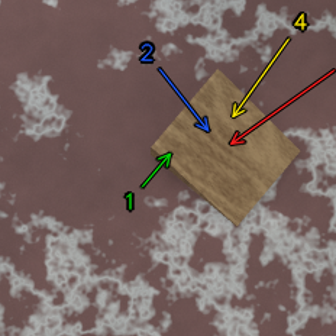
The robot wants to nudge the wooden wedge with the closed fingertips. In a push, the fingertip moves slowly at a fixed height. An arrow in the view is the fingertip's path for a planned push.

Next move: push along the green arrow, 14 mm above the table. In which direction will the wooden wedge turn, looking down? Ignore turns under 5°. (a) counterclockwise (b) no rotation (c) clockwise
c
